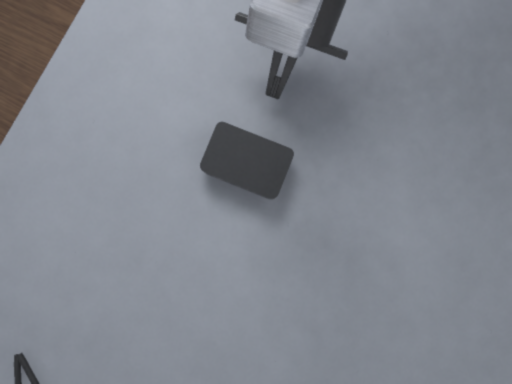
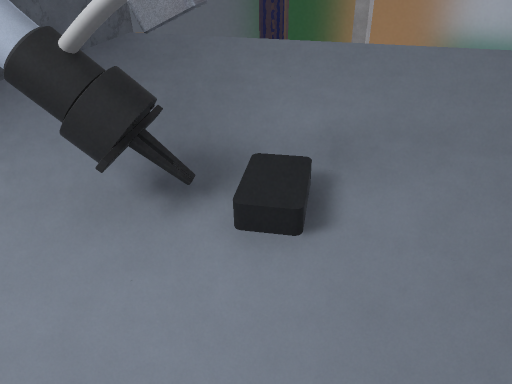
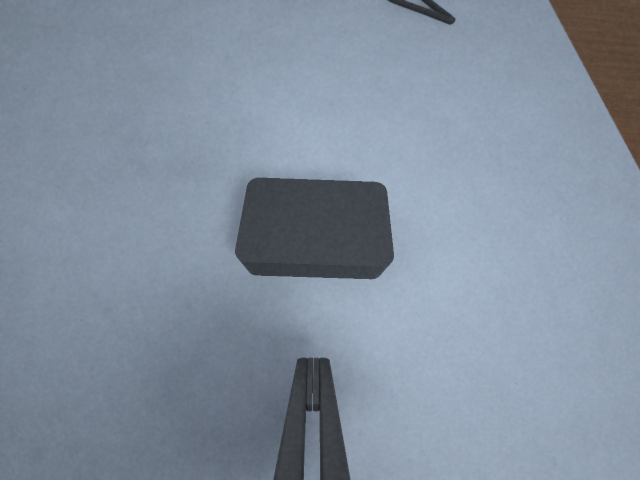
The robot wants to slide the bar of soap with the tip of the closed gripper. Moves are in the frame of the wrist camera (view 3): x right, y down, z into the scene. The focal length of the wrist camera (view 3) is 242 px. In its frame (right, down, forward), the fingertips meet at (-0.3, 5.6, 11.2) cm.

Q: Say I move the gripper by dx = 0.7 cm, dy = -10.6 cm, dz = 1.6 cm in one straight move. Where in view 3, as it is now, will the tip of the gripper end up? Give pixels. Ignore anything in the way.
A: (326, 144)

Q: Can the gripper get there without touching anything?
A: Yes.

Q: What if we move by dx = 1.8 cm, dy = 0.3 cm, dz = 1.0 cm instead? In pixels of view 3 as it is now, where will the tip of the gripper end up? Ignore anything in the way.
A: (349, 355)
